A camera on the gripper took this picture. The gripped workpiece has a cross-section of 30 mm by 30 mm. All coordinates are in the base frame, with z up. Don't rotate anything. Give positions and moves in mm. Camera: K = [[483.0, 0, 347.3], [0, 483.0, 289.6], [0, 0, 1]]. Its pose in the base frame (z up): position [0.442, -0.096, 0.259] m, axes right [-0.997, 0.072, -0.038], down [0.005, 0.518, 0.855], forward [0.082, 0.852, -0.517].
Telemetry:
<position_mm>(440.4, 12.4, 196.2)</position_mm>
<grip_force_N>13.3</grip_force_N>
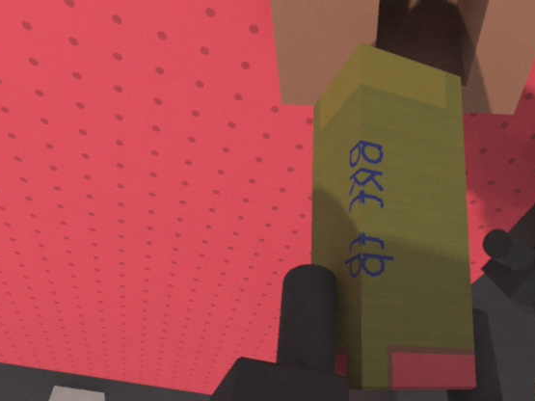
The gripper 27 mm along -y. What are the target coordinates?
(440.4, -14.6, 196.2)
